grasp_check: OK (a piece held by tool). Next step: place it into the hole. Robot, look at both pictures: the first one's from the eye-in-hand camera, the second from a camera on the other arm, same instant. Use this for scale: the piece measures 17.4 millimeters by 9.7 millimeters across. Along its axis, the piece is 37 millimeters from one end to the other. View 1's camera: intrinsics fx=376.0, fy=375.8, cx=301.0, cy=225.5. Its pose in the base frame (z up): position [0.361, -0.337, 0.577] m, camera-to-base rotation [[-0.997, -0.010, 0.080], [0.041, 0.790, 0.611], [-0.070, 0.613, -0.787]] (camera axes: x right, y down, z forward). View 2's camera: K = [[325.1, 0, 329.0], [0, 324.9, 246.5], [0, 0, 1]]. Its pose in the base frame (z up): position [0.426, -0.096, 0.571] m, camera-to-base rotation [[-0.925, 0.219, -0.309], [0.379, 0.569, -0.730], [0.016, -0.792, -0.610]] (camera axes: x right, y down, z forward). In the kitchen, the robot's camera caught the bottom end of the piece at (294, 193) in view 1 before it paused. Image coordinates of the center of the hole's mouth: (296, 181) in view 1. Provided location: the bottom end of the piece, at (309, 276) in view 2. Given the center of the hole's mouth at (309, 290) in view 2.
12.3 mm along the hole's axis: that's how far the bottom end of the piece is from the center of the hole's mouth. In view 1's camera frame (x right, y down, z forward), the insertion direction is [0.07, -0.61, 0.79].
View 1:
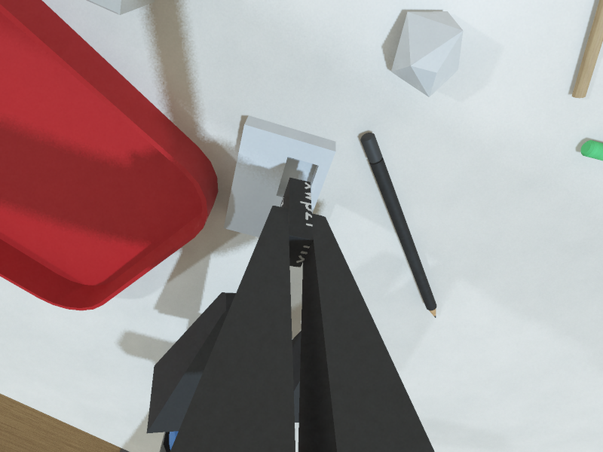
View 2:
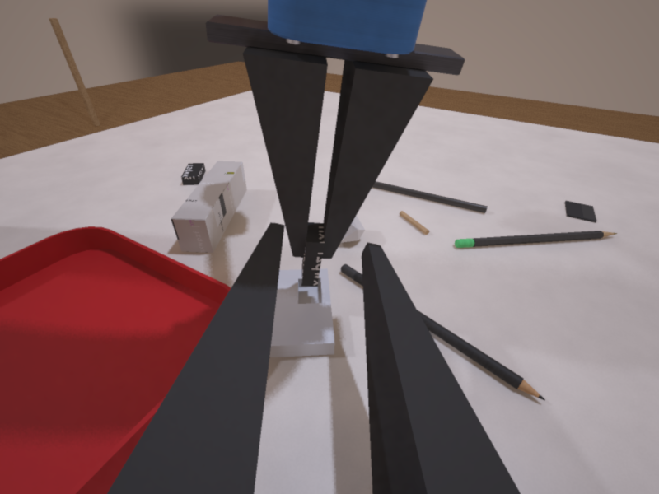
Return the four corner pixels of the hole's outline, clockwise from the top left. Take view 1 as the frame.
(287, 156), (318, 165), (305, 203), (276, 195)
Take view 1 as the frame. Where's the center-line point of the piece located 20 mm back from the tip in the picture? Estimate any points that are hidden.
(294, 223)
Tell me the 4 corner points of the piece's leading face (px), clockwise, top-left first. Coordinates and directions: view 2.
(301, 265), (316, 266), (317, 286), (301, 286)
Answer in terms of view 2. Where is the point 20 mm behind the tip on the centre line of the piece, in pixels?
(312, 253)
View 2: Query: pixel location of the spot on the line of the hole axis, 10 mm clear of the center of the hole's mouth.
(309, 279)
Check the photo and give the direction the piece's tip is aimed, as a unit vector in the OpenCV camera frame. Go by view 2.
[-0.13, 0.74, 0.66]
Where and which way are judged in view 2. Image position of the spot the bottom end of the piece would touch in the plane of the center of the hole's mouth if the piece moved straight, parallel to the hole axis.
(309, 289)
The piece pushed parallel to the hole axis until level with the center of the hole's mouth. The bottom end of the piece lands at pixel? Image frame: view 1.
(297, 180)
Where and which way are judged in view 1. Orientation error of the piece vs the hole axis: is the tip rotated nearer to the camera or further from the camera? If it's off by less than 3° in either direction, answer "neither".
Nearer
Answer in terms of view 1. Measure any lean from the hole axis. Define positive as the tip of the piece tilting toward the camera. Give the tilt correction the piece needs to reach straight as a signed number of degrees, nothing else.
-6
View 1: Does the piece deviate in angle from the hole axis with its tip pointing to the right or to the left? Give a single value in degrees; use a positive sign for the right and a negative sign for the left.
-5
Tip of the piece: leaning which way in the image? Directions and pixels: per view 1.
Left
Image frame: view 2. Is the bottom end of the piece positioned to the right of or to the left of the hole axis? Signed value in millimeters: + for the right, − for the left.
0
